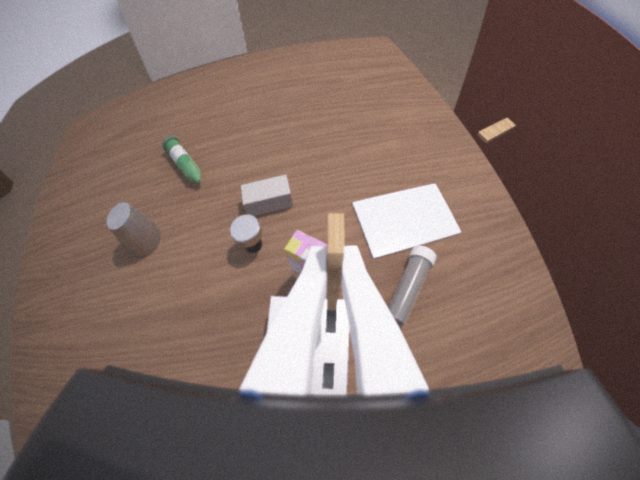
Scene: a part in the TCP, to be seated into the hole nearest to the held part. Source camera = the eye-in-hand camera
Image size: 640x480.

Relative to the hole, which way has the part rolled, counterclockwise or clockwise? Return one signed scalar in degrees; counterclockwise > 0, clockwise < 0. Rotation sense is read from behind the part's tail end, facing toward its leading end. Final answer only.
2
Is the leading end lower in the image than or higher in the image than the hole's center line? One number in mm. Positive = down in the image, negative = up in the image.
-9
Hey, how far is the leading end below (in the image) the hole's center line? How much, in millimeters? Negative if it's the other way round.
-9
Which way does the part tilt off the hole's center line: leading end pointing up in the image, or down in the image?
Down
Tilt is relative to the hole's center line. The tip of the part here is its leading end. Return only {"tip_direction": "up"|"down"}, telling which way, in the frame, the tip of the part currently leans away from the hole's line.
{"tip_direction": "down"}
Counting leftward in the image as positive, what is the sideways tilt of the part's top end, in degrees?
-2°
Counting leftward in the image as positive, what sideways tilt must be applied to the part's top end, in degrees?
2°
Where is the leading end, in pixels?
(331, 296)
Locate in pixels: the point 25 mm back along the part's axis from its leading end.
(332, 283)
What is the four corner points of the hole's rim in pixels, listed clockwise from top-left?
(326, 307), (337, 307), (336, 333), (324, 333)
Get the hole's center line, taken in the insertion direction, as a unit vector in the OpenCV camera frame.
[0.02, 0.45, 0.89]
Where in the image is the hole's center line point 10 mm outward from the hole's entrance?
(331, 317)
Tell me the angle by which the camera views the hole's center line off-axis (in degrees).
11
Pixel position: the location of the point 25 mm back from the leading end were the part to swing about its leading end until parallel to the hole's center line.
(331, 284)
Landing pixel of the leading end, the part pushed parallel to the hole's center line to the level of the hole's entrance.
(332, 309)
